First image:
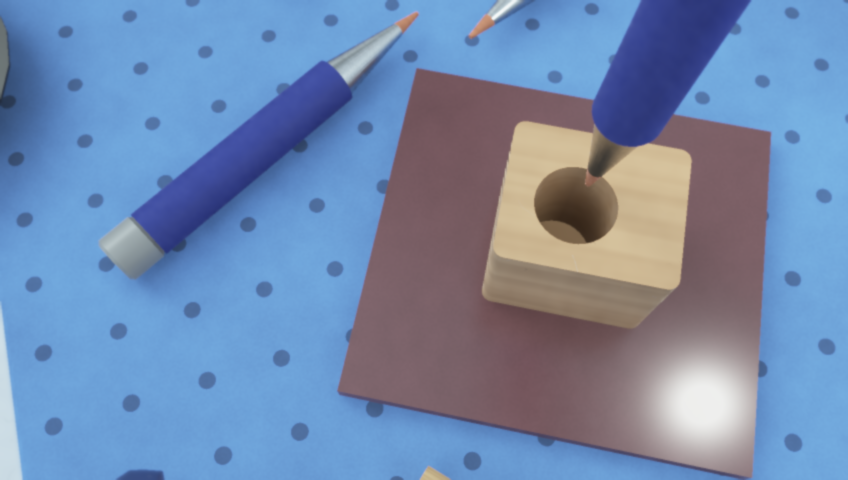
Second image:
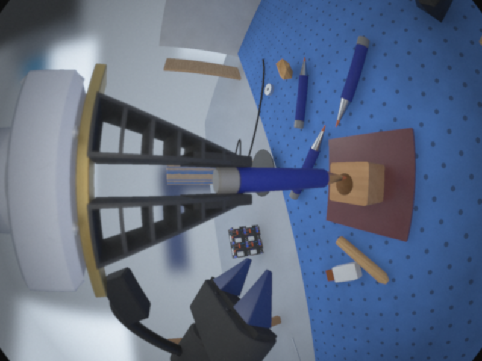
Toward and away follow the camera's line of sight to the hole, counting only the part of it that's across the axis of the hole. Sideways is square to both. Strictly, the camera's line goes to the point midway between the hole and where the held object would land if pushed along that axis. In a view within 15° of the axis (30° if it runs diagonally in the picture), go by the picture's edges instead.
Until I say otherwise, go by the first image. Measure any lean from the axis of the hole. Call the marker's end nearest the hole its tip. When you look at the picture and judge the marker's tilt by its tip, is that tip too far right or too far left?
The tip is too far left.
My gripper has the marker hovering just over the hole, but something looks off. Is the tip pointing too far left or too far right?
Too far left.
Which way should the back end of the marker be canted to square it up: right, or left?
It should be canted left.
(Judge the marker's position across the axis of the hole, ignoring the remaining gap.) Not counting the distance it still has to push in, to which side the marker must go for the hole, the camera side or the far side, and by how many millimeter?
To the camera side, 6.7 mm.
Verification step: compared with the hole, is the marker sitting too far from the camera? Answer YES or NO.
YES
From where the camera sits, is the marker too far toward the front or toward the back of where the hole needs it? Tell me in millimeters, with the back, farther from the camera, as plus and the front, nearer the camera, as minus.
+6.7 mm
